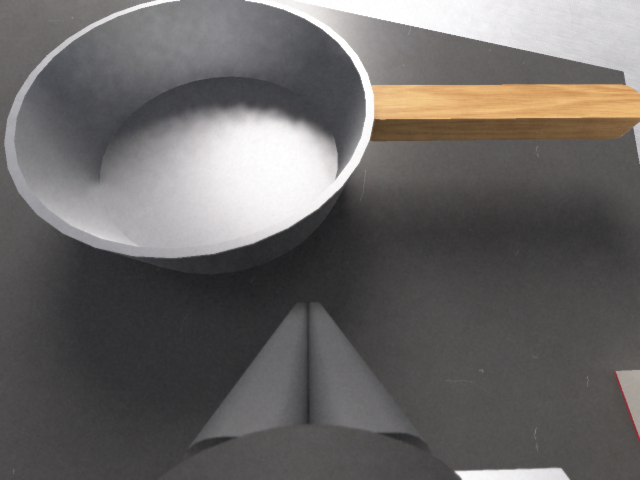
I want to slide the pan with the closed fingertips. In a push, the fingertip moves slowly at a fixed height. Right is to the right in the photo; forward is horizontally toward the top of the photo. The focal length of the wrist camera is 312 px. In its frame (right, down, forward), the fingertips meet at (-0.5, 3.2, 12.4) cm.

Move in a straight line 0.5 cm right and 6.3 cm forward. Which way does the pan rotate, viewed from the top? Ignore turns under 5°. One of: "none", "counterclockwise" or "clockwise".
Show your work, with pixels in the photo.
The push goes from (308, 320) to (320, 187).
In the photo, it goes mostly up.
The center of mass is at (236, 141).
The push's line passes right of the center of mass.
Pushing up, right of the center of mass, turns it counterclockwise.
Answer: counterclockwise
